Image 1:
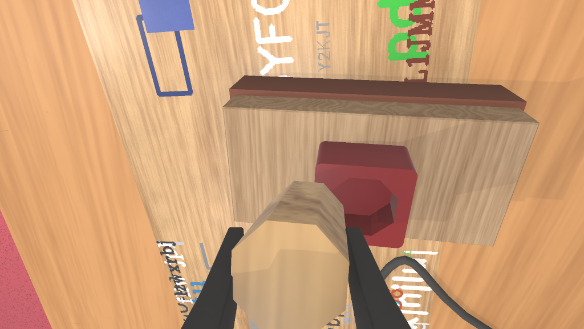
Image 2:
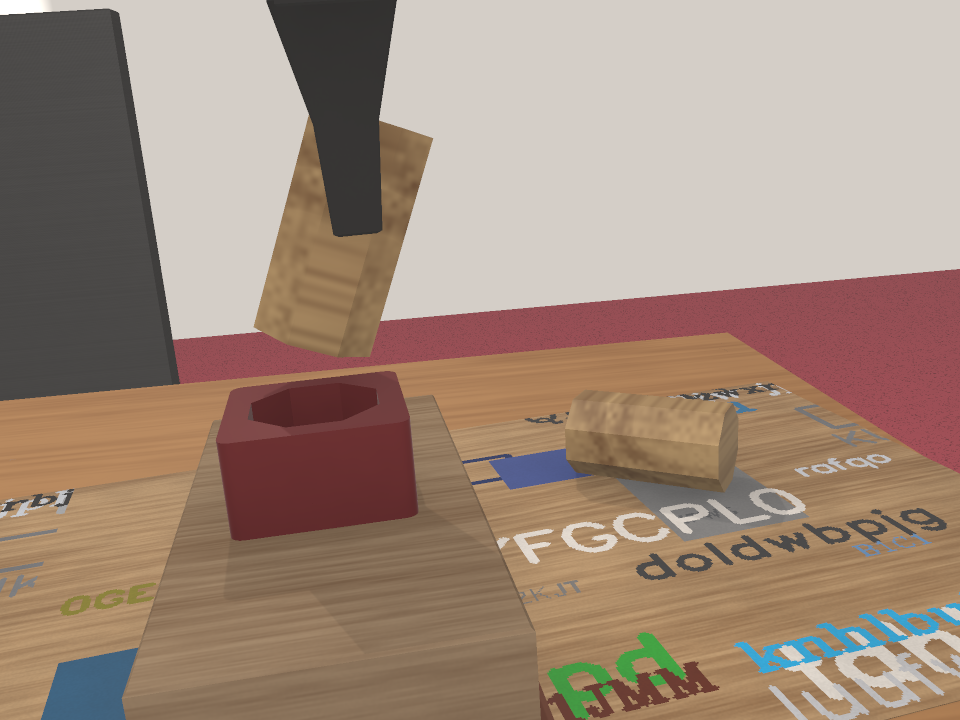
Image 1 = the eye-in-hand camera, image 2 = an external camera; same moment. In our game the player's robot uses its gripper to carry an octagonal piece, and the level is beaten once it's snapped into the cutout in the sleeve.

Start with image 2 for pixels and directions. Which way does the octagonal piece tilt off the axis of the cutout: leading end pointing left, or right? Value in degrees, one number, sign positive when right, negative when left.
-21

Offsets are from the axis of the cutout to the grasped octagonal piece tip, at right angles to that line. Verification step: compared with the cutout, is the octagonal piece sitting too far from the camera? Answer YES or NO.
YES

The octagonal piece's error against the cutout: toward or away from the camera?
Away
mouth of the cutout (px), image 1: [360, 208]
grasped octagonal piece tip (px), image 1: [306, 216]
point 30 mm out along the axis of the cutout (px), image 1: [363, 254]
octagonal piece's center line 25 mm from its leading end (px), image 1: [300, 235]
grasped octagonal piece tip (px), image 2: [312, 336]
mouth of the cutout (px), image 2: [314, 403]
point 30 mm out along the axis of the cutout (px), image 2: [299, 284]
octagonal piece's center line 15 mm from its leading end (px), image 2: [327, 283]
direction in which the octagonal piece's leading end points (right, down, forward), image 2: [-0.30, 0.93, 0.20]
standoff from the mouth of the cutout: 11.4 mm
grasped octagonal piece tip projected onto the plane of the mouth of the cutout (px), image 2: [317, 376]
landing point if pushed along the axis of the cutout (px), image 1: [309, 201]

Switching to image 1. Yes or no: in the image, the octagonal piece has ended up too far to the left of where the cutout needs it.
Yes

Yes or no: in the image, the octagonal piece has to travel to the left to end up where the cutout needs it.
No

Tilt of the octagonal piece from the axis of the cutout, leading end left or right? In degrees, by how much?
1° left

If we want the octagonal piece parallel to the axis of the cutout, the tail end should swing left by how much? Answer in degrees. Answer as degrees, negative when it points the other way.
1
